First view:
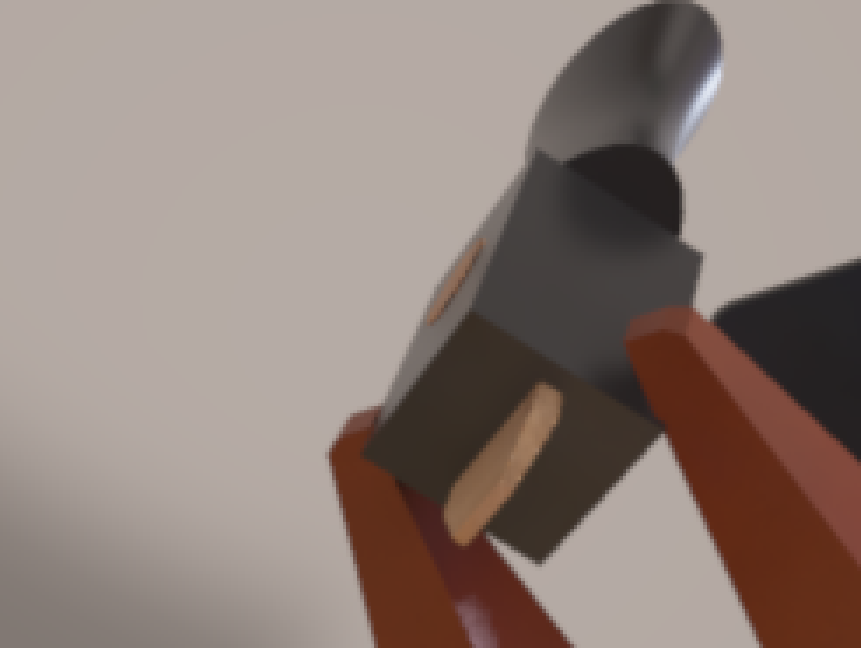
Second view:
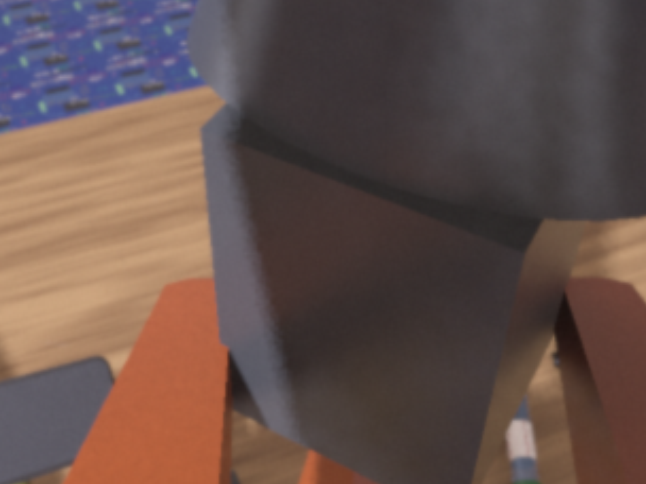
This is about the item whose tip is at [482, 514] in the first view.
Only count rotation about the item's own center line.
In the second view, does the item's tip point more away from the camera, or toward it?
away
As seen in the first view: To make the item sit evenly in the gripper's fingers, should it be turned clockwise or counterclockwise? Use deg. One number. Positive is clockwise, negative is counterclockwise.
30
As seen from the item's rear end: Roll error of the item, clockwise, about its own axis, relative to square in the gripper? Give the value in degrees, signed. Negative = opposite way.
30
